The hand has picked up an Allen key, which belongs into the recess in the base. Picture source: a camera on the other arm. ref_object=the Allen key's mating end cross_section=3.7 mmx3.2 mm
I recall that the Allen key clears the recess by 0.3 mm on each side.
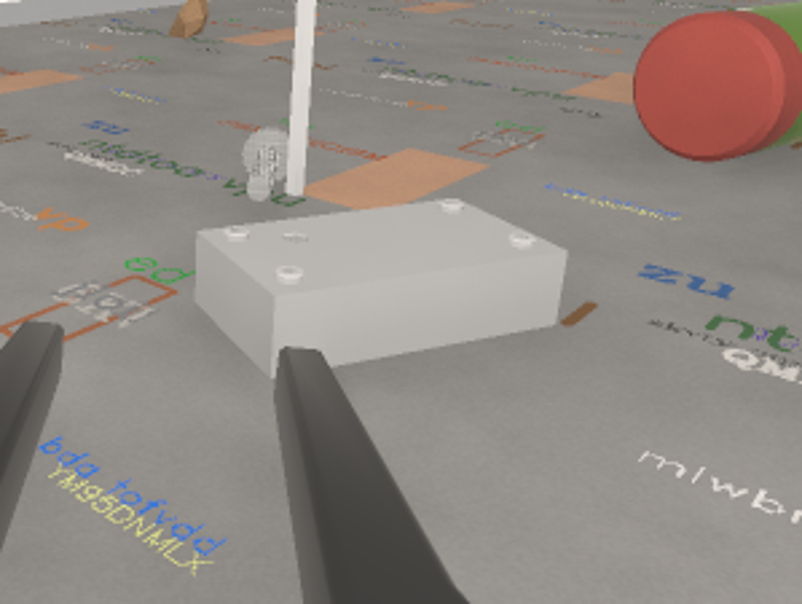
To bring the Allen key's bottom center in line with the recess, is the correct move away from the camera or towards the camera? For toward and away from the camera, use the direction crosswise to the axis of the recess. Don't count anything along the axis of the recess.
Towards
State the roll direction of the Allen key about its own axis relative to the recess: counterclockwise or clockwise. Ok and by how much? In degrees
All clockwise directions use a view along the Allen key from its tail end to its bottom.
Hard to tell from this view: somewhere between 52° clockwise and 10° counterclockwise. A closer look or another angle would help.
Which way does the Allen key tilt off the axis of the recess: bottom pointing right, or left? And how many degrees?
0°
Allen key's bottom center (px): (294, 193)
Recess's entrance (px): (295, 237)
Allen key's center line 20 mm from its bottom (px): (301, 86)
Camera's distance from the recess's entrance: 17.5 cm
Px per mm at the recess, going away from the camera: 1.9
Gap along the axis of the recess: 7.2 mm
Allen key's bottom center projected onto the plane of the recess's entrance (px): (292, 230)
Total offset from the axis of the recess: 3.6 mm
